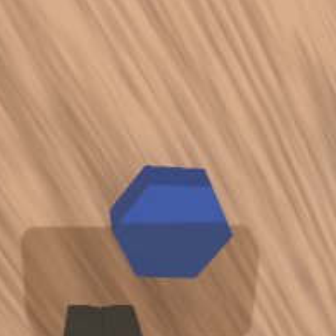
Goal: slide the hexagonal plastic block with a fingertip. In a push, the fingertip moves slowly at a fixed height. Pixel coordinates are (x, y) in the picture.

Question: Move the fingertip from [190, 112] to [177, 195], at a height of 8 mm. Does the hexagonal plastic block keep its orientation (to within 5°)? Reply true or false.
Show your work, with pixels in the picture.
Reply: In the picture, it goes mostly down.
The center of mass is at [170, 223].
The push's line passes through the center of mass.
Pushing down, through the center of mass, slides it with almost no turn.
Answer: true
